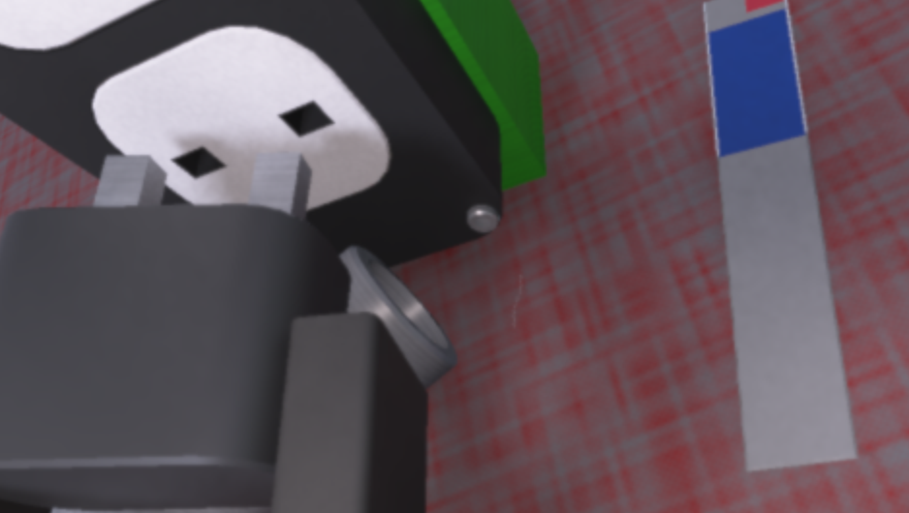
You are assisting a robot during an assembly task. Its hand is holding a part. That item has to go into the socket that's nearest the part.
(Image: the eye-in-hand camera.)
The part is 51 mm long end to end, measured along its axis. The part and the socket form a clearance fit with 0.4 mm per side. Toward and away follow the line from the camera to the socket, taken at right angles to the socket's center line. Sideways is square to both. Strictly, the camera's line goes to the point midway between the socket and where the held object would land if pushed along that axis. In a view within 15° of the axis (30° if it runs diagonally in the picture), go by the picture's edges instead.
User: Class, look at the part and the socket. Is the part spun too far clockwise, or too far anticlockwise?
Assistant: clockwise
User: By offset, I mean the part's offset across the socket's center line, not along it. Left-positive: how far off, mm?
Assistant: 5 mm
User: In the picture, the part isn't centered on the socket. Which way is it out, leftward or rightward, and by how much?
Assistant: Leftward, 5 mm
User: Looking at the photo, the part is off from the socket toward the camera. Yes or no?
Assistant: Yes
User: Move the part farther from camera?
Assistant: Yes
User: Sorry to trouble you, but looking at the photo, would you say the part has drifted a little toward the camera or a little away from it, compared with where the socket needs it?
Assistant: toward
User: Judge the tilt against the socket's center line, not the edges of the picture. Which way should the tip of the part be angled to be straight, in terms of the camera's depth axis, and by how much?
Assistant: Away from the camera, 6°
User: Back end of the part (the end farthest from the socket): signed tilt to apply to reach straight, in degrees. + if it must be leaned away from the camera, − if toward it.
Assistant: -6°
